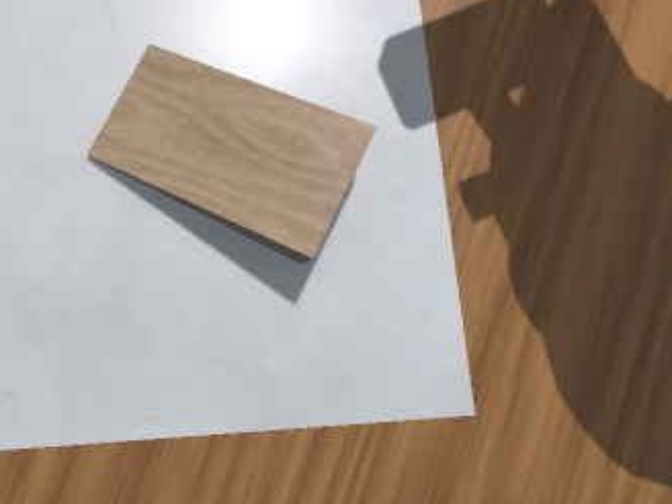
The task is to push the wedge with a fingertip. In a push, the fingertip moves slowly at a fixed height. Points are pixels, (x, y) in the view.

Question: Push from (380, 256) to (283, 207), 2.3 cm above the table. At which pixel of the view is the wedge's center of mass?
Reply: (253, 160)

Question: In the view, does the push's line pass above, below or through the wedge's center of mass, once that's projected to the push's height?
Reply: Below it

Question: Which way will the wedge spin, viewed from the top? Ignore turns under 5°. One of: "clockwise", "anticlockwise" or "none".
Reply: clockwise
